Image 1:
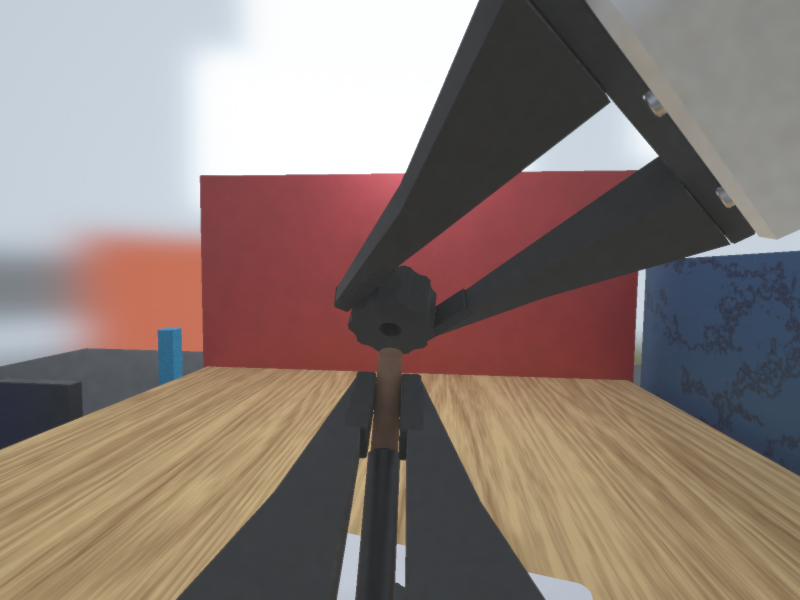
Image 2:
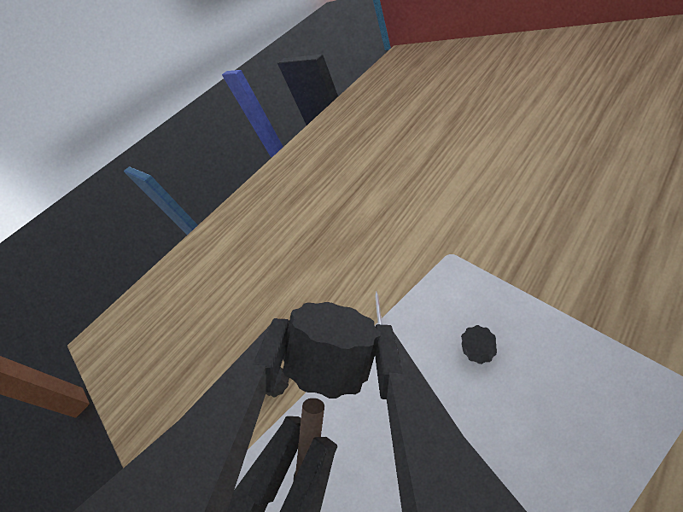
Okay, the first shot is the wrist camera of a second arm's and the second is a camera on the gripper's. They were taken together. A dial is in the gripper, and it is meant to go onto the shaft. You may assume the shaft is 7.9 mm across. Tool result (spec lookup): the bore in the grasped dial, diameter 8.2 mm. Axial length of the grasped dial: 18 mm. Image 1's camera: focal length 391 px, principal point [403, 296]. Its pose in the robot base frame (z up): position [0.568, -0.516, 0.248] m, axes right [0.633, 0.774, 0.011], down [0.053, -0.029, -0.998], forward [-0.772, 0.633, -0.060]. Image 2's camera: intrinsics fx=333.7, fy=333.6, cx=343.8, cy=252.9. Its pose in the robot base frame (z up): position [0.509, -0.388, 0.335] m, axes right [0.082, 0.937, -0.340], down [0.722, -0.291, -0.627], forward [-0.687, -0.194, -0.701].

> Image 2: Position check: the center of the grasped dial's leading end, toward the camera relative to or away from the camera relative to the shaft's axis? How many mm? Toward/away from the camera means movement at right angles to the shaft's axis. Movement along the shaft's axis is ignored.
Away, 4.7 mm
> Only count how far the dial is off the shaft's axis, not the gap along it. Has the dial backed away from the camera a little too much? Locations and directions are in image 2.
Yes
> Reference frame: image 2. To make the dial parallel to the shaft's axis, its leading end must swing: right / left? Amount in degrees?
Right, 6°
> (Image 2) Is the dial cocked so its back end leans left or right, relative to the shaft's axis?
Right
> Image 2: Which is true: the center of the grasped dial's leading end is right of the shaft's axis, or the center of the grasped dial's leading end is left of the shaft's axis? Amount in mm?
Right, 2.5 mm
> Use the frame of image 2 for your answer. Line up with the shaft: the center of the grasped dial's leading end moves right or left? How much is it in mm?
Left, 2.5 mm
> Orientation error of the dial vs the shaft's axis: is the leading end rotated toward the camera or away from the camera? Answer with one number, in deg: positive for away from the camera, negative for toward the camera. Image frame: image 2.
0
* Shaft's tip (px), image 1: [390, 353]
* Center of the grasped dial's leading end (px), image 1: [390, 329]
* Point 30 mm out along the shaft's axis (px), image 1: [395, 285]
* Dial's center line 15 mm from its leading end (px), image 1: [395, 299]
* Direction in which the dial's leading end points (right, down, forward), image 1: [-0.11, 0.74, -0.66]
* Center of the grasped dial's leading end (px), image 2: [325, 367]
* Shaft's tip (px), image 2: [313, 405]
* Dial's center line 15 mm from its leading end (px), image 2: [333, 330]
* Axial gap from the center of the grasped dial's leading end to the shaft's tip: 13.0 mm
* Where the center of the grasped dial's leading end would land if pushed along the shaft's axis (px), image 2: [321, 397]
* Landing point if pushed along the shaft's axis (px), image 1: [388, 361]
